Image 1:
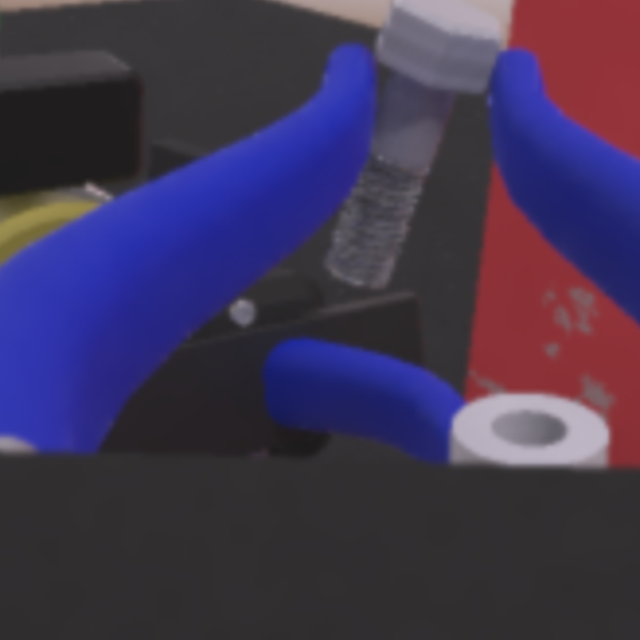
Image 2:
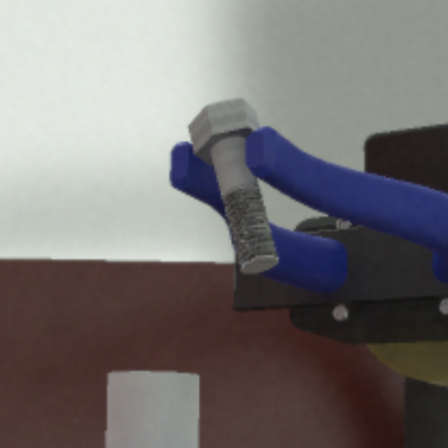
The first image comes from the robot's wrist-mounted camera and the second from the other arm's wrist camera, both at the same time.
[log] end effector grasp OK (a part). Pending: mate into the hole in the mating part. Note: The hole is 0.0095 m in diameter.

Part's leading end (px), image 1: [356, 272]
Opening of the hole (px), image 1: [529, 428]
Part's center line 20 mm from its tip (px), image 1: [411, 117]
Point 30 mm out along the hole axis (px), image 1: [539, 195]
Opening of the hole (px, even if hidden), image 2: [153, 374]
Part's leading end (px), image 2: [259, 266]
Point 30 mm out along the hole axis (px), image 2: [157, 229]
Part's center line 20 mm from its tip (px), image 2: [236, 174]
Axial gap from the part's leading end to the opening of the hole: 2.2 cm
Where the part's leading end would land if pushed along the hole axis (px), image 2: [256, 374]
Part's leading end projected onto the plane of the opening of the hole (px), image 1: [353, 441]

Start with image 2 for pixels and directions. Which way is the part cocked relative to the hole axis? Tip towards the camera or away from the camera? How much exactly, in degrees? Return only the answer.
10.1° towards

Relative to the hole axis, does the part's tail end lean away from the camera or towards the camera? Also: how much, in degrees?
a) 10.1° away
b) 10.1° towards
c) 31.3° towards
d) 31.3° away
a

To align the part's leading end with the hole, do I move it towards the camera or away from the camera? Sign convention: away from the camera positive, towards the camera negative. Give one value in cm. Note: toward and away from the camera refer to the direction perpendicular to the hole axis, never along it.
0.6

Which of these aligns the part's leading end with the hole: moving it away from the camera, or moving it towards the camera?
Away
